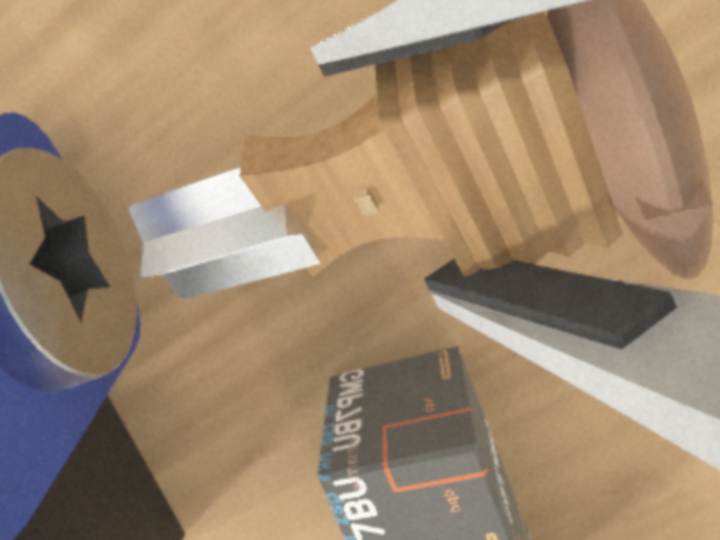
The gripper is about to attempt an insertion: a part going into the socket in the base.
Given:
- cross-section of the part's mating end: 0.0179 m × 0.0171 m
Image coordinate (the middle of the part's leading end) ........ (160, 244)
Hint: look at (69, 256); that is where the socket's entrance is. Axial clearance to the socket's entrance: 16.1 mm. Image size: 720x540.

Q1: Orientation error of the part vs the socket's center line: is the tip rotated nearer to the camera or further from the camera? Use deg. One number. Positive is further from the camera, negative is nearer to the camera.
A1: 6.4
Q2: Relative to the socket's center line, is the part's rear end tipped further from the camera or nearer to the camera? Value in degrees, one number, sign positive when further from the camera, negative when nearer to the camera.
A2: -6.4
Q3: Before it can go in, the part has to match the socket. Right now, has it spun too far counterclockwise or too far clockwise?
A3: counterclockwise
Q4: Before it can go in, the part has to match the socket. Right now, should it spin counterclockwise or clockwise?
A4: clockwise
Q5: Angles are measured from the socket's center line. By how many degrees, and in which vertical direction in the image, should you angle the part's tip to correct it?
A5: 5.3° down
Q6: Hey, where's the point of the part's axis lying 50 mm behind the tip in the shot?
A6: (477, 147)
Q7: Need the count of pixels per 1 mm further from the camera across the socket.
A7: 3.2
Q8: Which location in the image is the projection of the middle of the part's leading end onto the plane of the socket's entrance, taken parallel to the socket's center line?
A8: (79, 279)
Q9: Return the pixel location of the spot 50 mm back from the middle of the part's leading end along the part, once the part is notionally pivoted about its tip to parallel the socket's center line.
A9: (465, 112)
